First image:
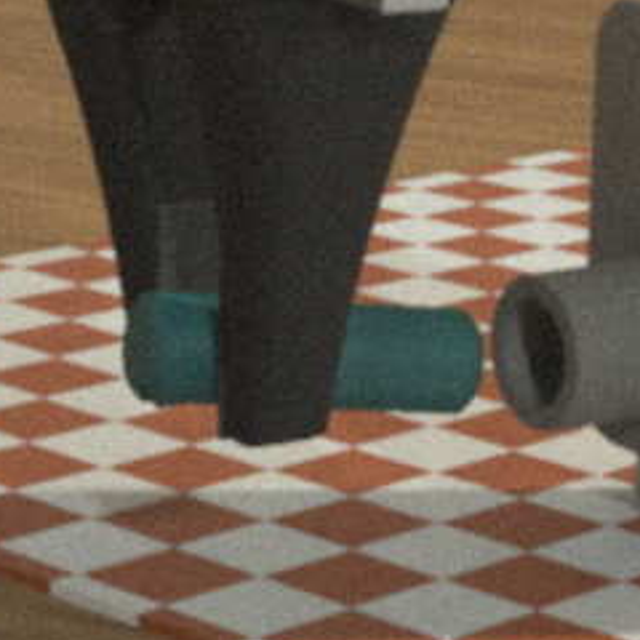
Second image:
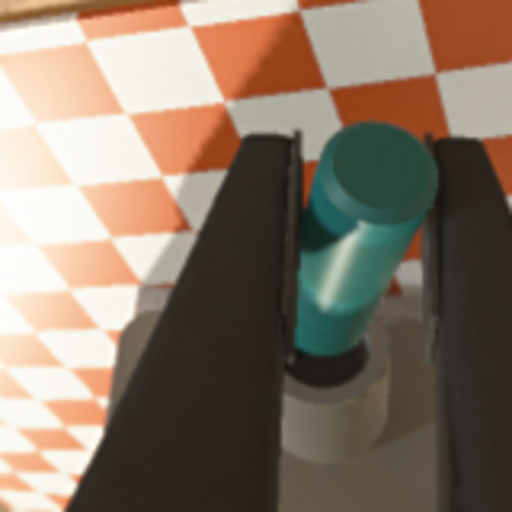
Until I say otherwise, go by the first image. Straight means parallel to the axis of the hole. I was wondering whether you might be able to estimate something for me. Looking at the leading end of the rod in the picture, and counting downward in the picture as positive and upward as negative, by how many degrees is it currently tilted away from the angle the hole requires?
+10.1°
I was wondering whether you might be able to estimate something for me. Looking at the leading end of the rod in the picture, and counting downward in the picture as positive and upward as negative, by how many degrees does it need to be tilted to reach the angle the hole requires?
-10.1°
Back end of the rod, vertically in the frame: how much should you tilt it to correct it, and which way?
10.1°, down
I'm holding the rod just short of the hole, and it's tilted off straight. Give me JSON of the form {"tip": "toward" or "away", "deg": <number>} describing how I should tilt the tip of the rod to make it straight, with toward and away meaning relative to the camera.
{"tip": "away", "deg": 7.3}
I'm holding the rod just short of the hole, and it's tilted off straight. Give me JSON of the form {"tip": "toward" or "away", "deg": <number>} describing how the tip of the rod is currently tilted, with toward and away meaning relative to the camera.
{"tip": "toward", "deg": 7.3}
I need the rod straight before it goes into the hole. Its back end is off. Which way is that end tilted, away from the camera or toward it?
Away from the camera.
